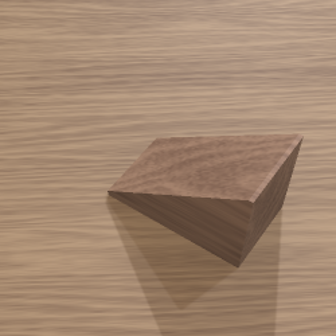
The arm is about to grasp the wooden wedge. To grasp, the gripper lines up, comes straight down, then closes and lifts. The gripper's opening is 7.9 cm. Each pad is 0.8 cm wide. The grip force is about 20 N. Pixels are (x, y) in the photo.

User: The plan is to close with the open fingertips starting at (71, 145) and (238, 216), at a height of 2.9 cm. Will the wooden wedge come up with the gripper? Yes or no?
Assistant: No
